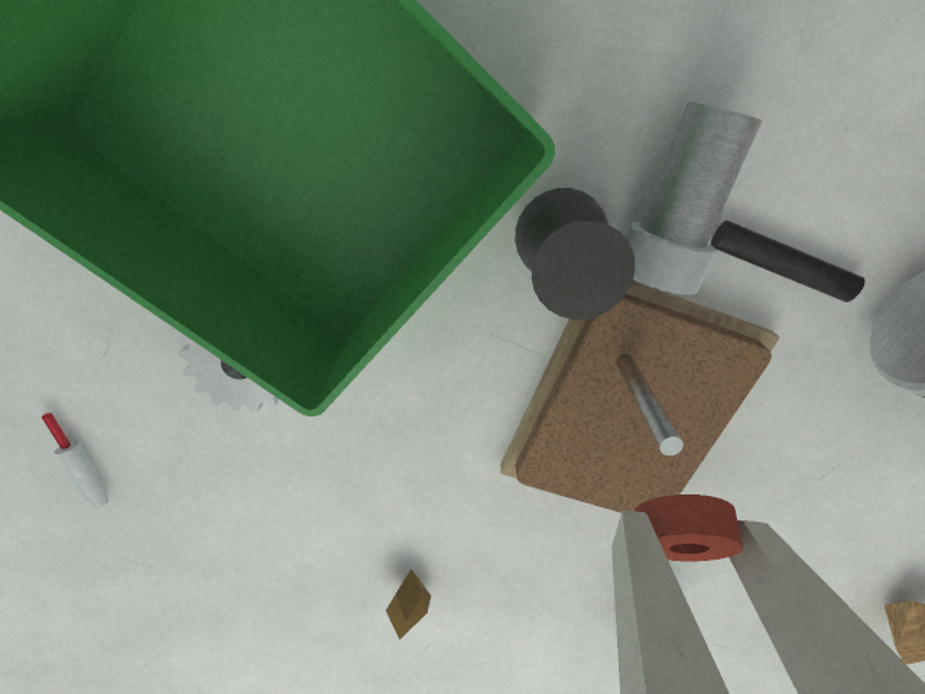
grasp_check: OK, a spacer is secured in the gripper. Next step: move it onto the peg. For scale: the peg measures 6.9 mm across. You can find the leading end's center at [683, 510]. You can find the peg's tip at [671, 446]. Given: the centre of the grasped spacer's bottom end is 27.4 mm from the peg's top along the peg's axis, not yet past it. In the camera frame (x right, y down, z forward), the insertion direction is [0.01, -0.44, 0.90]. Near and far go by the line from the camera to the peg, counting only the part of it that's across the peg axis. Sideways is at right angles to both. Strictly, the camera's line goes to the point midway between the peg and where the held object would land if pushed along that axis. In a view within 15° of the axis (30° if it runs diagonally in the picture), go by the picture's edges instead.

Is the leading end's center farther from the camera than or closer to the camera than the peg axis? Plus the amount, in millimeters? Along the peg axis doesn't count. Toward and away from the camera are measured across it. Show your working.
Leading end at [683, 510], peg at [671, 446]
Gap along the axis ≈ 27.4 mm
Pushed straight on, it lands at [650, 444]
Its miss has a component of 9.8 px closer to the camera
Scale that way ≈ 2.7 px/mm
Offset = 9.8 / 2.7 = 3.6 mm
Final answer: 3.6 mm closer

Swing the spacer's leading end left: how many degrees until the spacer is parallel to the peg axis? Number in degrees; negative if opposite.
18

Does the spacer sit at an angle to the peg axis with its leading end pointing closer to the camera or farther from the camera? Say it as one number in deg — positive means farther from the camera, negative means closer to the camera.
-24
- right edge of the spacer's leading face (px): [734, 506]
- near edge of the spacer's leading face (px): [667, 495]
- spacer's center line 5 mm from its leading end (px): [686, 530]
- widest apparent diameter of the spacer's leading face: 100 px
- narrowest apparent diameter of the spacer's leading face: 31 px
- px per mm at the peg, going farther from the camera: 2.7
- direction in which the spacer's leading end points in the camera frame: [0.08, -0.82, 0.57]
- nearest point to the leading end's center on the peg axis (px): [708, 512]
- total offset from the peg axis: 6.3 mm
